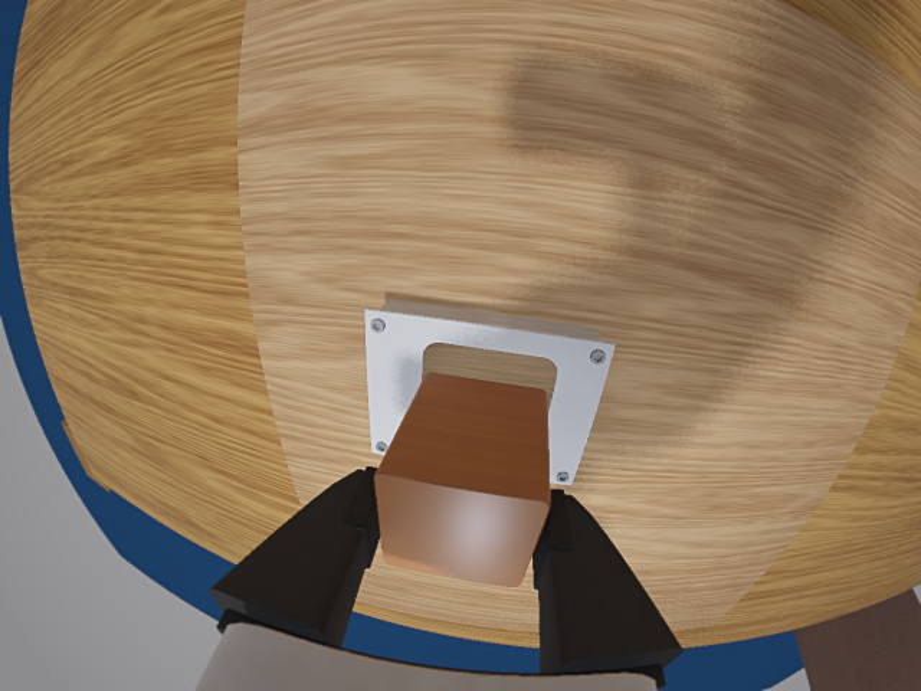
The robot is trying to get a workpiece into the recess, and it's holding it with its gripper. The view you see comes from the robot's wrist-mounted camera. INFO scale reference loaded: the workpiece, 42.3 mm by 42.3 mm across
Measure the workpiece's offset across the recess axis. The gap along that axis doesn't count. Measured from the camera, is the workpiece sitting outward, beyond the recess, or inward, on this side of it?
Outward

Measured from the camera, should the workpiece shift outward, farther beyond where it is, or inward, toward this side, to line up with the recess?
Inward
